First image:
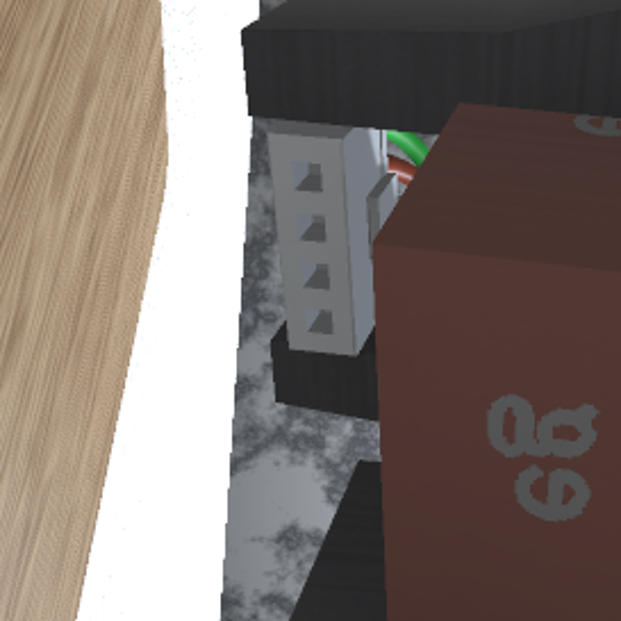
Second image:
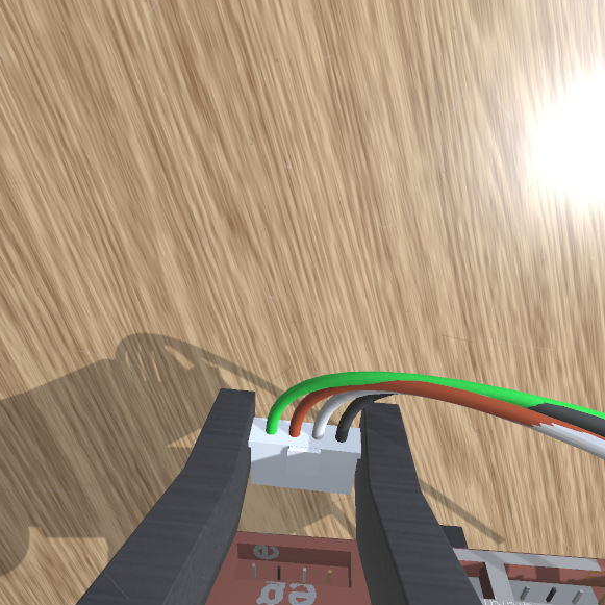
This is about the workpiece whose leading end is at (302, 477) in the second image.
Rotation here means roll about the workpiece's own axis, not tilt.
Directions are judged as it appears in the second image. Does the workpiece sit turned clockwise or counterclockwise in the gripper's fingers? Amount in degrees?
clockwise, 1 degree
